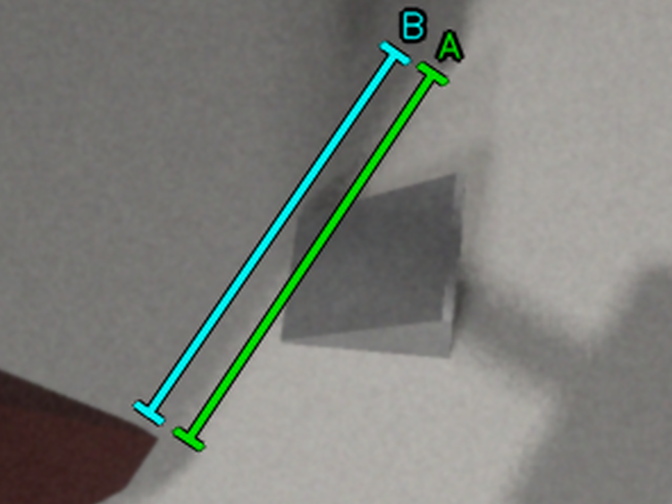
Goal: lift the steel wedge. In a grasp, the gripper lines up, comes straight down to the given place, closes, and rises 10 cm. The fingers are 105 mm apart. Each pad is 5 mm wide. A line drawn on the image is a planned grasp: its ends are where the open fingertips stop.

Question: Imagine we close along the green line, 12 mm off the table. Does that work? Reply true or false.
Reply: false
